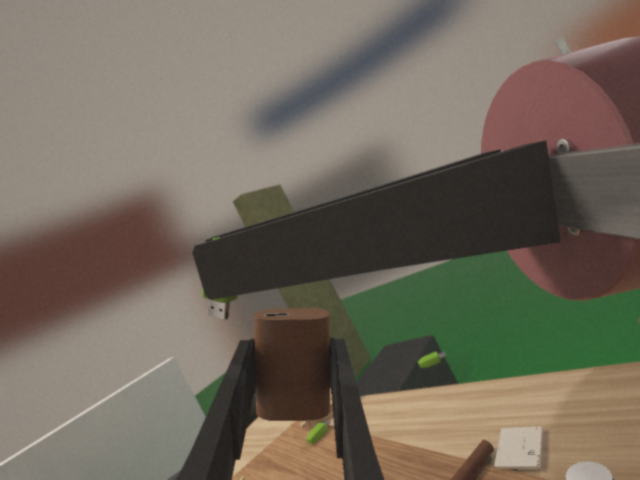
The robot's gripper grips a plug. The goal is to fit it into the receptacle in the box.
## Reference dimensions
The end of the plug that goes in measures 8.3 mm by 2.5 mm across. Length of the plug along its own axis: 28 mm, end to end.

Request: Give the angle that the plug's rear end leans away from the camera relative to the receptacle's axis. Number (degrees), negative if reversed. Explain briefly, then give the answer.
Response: Tip at (218, 316)
10 mm back along its center line: (220, 289)
If it were straight, that would be at (217, 288)
The difference has a component of 0.7 px toward the camera
At about 0.55 px/mm, that's 0.7 / 0.55 = 1.3 mm
Its rear end leans asin(1.3 / 10) = 7° that way, so its tip points away from the camera
=> -7

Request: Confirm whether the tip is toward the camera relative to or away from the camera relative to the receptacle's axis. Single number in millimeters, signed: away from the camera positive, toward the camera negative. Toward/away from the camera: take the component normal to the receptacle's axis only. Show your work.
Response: Tip at (218, 316), receptacle at (276, 314)
Gap along the axis ≈ 2.1 mm
Pushed straight in, it lands at (218, 322)
Its miss has a component of 4.3 px toward the camera
Scale that way ≈ 0.7 px/mm
Offset = 4.3 / 0.7 = 6.1 mm
=> -6.1

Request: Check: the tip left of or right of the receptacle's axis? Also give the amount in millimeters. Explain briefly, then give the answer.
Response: Tip at (218, 316), receptacle at (276, 314)
Gap along the axis ≈ 2.1 mm
Pushed straight in, it lands at (218, 322)
Its miss has a component of 58.3 px left
Scale that way ≈ 2.75 px/mm
Offset = 58.3 / 2.75 = 21.2 mm
=> left, 21.2 mm

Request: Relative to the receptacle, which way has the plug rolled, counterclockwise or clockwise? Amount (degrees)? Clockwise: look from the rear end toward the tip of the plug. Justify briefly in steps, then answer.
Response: Across its tip, its midline runs from (209, 313) to (227, 319)
Matched to the receptacle, that would run from (206, 315) to (229, 317)
So it's rolled about 24° clockwise
=> clockwise, 24°

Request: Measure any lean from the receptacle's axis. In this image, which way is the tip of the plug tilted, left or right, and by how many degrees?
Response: Left, 6 degrees

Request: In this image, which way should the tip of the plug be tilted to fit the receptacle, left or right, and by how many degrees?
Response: Right, 6 degrees

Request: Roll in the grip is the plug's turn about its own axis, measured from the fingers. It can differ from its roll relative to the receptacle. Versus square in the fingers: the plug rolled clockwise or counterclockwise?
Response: clockwise

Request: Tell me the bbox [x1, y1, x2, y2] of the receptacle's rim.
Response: [265, 313, 287, 315]

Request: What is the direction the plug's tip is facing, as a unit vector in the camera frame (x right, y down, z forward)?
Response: [-0.11, 0.98, 0.15]

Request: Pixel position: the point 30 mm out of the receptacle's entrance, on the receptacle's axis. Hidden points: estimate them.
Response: (275, 236)
